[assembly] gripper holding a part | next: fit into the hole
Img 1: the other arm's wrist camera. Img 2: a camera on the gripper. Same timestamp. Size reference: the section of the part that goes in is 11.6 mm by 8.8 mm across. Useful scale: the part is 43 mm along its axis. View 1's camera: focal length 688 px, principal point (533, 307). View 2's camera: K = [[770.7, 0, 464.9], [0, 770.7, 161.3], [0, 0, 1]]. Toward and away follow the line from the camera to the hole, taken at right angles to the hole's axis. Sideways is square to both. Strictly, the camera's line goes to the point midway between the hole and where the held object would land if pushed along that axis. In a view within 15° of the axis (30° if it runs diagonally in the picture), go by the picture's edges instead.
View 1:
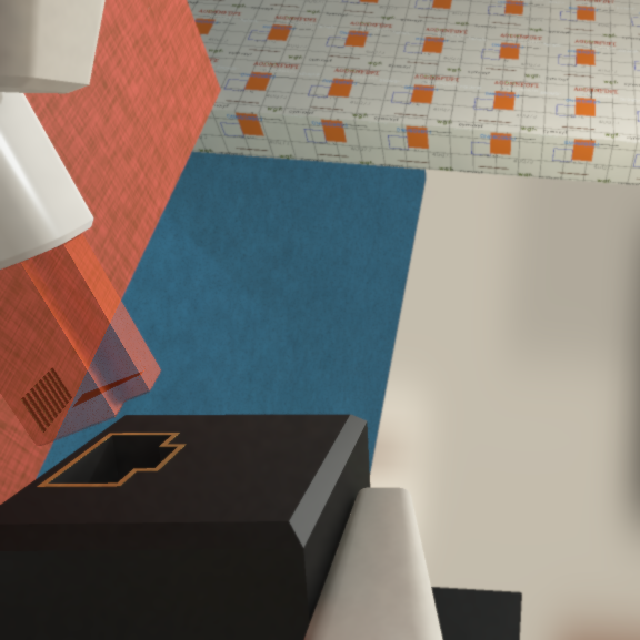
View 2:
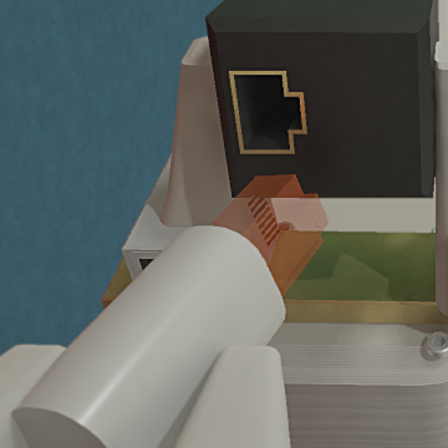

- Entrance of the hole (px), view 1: (114, 457)
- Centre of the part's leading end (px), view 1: (97, 404)
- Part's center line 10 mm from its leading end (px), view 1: (38, 310)
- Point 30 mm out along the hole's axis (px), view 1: (75, 185)
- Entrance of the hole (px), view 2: (262, 113)
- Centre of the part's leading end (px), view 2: (291, 208)
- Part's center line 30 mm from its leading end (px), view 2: (160, 364)
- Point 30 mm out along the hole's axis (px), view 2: (199, 214)
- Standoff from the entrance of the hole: 10 mm
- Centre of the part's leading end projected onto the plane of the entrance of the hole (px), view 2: (305, 175)
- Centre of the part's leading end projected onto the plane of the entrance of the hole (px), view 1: (112, 504)
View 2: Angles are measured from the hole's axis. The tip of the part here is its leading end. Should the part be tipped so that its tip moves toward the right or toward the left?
Its tip should move toward the left.
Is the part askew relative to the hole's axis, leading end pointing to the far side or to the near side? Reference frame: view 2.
Near side
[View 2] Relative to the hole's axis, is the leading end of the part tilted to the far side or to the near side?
Near side
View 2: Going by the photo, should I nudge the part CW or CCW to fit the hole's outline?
Nudge it 14° CW.
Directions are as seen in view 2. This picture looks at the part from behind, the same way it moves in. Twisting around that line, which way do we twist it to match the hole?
Clockwise.
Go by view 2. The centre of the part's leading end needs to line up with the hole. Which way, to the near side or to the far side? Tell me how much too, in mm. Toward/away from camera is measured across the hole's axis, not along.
Near side, 6 mm
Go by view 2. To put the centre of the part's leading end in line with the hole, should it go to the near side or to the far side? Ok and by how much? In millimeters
Near side, 6 mm
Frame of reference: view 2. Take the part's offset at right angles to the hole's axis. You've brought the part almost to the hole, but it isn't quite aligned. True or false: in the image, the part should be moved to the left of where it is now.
True
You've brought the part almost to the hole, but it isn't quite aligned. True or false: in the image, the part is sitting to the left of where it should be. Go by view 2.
False
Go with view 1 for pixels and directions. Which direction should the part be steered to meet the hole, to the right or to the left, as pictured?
It should be steered to the right.
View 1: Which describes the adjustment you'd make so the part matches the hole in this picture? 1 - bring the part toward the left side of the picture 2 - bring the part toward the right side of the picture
2
